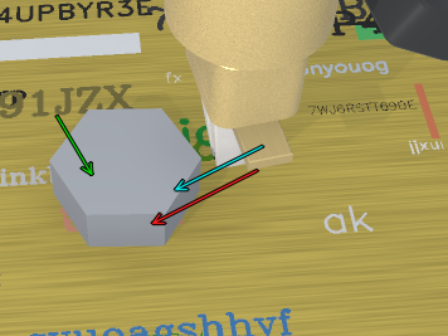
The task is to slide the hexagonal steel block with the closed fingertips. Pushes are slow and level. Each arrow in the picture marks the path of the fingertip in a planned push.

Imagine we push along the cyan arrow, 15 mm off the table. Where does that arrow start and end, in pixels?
From (262, 146) to (176, 189)

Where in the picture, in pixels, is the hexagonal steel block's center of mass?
(125, 176)

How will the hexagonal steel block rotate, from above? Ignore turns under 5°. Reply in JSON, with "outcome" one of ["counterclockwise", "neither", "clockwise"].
{"outcome": "clockwise"}
